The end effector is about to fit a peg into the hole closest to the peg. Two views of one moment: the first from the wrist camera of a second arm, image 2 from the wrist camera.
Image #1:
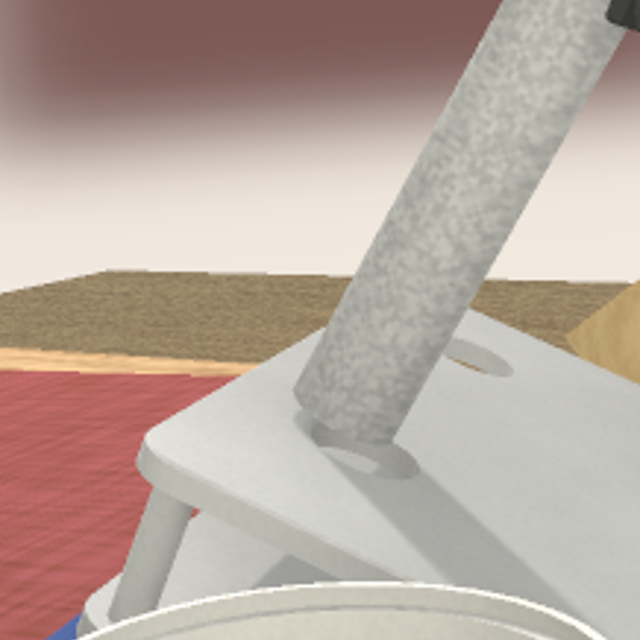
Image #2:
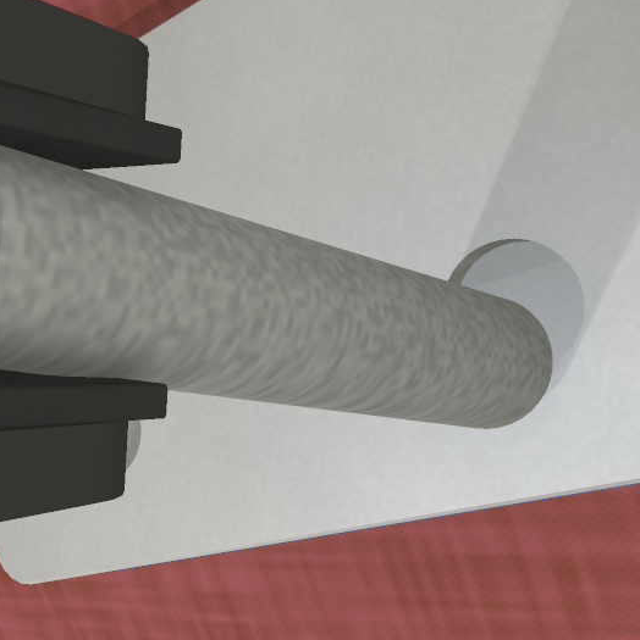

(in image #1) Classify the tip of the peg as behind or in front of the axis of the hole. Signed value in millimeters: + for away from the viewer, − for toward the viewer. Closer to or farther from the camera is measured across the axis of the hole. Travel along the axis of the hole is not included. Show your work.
Image #1: tip at (342, 414), hole at (365, 450)
Image #2: tip at (483, 361), hole at (510, 306)
Let g be the gap along the axis, d the offset away from image #1's camera, and s the offset to the right in image #1
s ≈ -4.2 mm
In image #1 it looks 3.1 mm out along the axis: 0.94 g + 0.35 d = 3.1
In image #2 it looks 2.0 mm out along the axis: 0.35 g + 0.79 d + 0.51 s = 2.0
Solving: g = 1.6 mm, d = 4.5 mm
Answer: 4.5
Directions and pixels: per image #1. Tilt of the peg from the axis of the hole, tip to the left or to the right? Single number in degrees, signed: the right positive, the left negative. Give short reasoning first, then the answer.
Tip at (342, 414)
50 mm back along its center line: (545, 50)
If it were straight, that would be at (496, 27)
The difference has a component of 53.3 px to the right
At about 8.82 px/mm, that's 53.3 / 8.82 = 6.0 mm
Its back end leans asin(6.0 / 50) = 7° that way, so its tip points to the left
Answer: -7
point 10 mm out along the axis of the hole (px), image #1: (395, 377)
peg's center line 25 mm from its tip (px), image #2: (350, 333)
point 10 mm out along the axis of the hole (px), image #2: (470, 303)
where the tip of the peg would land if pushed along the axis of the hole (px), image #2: (490, 361)
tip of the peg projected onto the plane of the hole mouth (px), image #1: (338, 426)
